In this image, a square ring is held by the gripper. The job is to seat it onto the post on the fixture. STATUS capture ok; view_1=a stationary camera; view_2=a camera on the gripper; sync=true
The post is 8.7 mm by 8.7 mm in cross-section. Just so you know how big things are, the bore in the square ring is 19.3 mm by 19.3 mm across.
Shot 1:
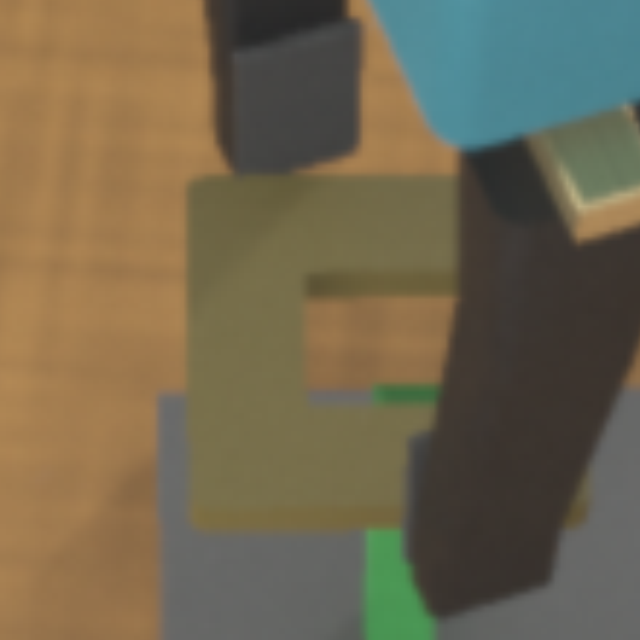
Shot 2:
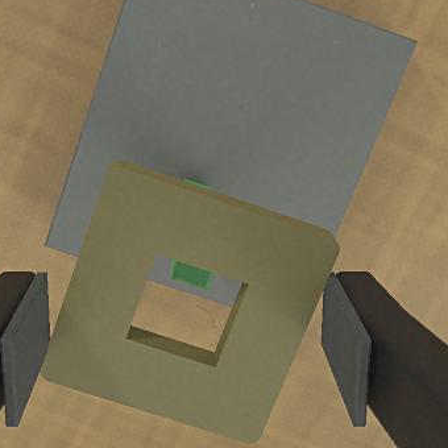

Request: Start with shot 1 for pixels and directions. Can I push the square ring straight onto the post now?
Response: Yes. It's lined up and straight, so slide it straight on.
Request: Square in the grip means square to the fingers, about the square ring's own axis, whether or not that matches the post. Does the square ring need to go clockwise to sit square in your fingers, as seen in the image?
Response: No
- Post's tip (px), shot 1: (409, 408)
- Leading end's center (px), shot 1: (384, 363)
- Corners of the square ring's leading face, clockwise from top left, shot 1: (185, 202), (572, 200), (589, 530), (188, 533)
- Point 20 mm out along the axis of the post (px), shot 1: (413, 317)
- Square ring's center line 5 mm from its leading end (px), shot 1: (385, 341)
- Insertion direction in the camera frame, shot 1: [-0.04, 0.50, 0.87]
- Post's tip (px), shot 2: (196, 269)
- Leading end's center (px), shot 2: (186, 298)
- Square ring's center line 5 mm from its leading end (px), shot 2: (186, 310)
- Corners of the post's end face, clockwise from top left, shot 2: (187, 252), (214, 261), (205, 287), (177, 278)
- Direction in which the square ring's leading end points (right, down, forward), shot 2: [0.00, -0.20, 0.98]
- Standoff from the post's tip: 8.3 mm
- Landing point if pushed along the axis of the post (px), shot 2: (186, 281)
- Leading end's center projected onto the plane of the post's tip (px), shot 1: (382, 400)
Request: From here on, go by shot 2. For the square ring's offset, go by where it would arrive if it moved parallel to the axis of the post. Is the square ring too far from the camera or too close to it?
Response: Too far from the camera, by 2.7 mm.
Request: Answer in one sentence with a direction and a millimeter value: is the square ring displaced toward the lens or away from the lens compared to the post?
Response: It is displaced 2.7 mm away from the lens.
